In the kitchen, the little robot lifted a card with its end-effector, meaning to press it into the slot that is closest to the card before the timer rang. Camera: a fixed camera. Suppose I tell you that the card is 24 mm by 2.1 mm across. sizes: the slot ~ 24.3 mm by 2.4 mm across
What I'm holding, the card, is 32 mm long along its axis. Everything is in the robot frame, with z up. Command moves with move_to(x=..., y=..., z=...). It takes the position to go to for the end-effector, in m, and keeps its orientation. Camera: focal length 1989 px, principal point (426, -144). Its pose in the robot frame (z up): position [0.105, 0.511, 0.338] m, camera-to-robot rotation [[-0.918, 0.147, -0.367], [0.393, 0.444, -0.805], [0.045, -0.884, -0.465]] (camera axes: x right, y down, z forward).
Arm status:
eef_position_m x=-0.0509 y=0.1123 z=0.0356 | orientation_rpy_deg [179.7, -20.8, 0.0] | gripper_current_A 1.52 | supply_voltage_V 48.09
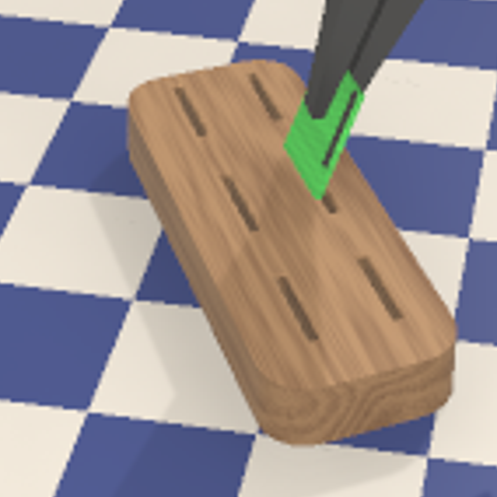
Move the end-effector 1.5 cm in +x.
move_to(x=-0.0359, y=0.1123, z=0.0356)
